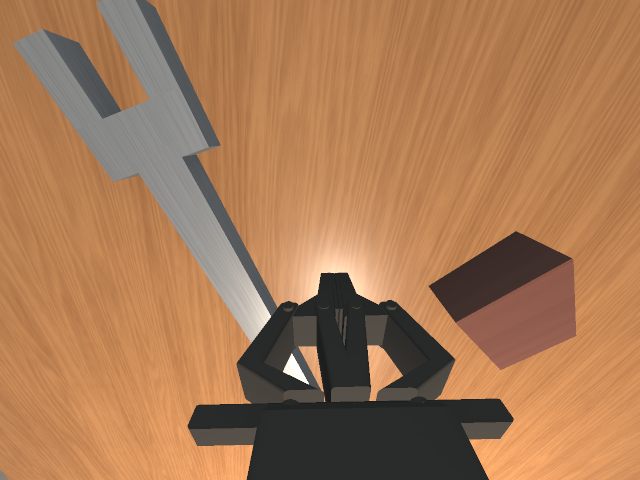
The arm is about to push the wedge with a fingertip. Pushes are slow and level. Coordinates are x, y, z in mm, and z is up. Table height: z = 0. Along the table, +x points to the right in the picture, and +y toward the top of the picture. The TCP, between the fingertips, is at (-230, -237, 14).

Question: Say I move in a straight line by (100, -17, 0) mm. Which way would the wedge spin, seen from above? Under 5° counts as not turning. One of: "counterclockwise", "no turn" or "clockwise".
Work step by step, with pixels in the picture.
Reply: The push goes from (333, 286) to (496, 307).
In the picture, it goes mostly right.
The center of mass is at (508, 309). Projected to the push's height, it's at (513, 313).
The push's line passes through the center of mass.
Pushing right, through the center of mass, slides it with almost no turn.
Answer: no turn
